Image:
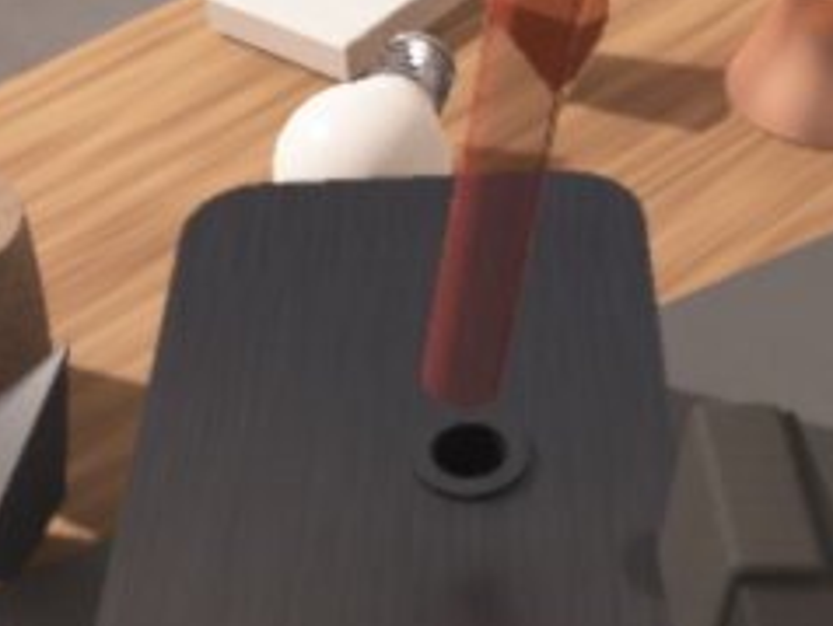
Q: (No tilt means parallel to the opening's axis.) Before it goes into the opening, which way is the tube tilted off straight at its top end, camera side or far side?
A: Far side
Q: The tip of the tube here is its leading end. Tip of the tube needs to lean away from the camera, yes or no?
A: Yes
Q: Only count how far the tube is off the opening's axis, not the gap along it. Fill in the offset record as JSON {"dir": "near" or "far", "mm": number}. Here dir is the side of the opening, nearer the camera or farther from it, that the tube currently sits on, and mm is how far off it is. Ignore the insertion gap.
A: {"dir": "near", "mm": 5.4}
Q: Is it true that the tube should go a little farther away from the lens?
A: Yes
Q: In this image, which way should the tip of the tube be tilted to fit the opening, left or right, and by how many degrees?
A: Right, 11 degrees
